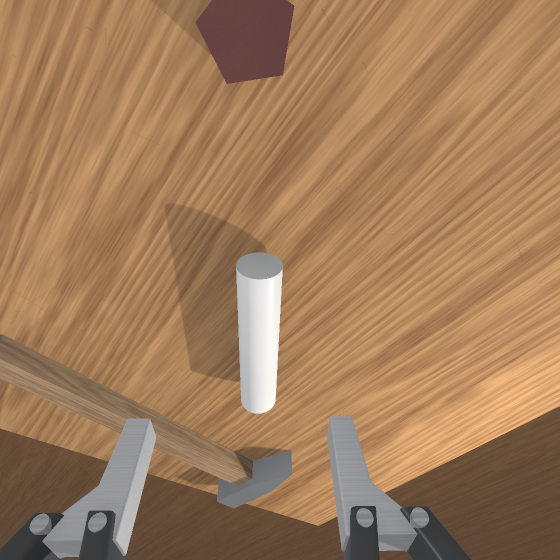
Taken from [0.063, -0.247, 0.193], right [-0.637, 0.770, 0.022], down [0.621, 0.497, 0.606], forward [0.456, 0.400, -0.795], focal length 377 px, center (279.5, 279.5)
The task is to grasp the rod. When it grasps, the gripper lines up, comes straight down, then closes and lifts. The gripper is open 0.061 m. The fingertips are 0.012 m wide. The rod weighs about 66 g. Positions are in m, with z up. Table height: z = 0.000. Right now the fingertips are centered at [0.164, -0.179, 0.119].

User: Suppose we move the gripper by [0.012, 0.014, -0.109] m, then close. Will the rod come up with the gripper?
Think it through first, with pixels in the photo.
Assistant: Open fingertips: [208, 280] and [308, 280]
Their height above the table: 0.010 m
Way in: clear.
The fingers overlap it by 0.017 m from their tips.
Width at the pads: 0.026 m
Once gripped, the pads press on it head-on.
Weight: about 66 g
Center of mass: [258, 341], 0.050 m horizontally from the middle of where it's gripped
The pads can hold that.
Answer: Yes.

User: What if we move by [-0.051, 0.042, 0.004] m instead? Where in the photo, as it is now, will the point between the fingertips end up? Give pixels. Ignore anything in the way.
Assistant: [437, 414]

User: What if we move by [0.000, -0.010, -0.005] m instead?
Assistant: [220, 404]

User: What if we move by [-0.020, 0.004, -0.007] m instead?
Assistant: [286, 387]

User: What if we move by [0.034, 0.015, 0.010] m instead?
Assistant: [219, 502]

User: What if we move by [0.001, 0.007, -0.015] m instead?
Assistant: [258, 400]

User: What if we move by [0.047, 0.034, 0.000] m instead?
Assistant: [239, 500]

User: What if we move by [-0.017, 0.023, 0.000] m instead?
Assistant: [321, 428]
